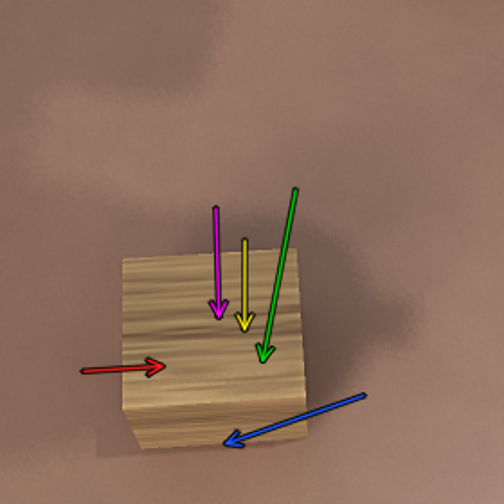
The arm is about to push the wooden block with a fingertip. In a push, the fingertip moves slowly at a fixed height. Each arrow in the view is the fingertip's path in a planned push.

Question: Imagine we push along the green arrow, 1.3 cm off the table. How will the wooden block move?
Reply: It slides, and turns clockwise by about 30° (seen from above).
